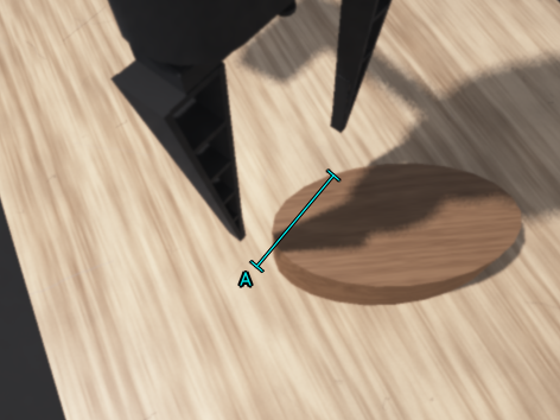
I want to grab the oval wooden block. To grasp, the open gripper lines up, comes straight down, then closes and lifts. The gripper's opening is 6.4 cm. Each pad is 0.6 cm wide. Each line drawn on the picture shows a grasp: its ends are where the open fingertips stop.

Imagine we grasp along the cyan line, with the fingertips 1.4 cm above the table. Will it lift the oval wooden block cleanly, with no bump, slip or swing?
No.
